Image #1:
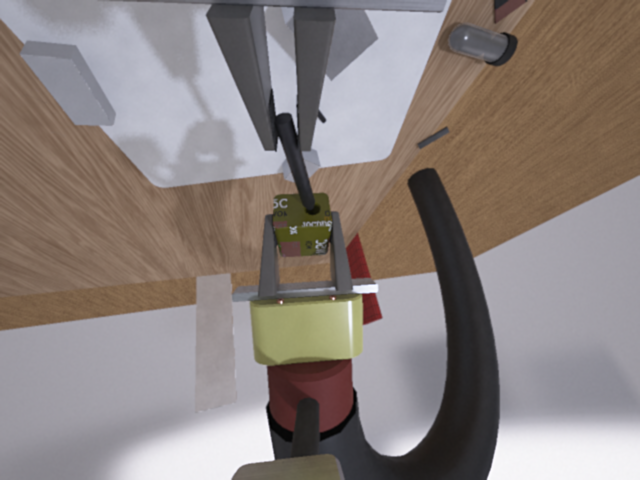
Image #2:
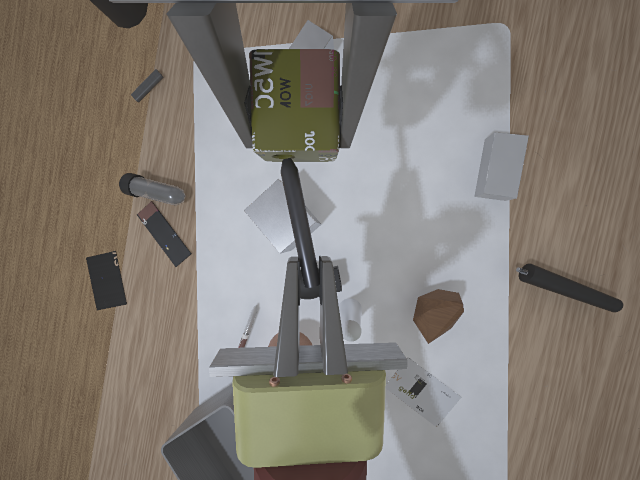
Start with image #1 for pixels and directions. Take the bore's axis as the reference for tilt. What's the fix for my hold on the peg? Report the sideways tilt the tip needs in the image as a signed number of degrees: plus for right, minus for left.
-11°
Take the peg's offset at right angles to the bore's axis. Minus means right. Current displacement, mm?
1.5 mm
